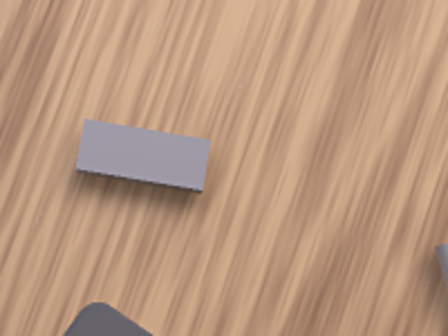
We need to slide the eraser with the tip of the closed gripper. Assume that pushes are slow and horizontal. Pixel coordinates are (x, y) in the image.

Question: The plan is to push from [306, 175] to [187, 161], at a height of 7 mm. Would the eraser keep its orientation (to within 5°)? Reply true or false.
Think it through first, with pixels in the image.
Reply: In the image, it goes mostly left.
The center of mass is at [143, 156].
The push's line passes through the center of mass.
Pushing left, through the center of mass, slides it with almost no turn.
Answer: true
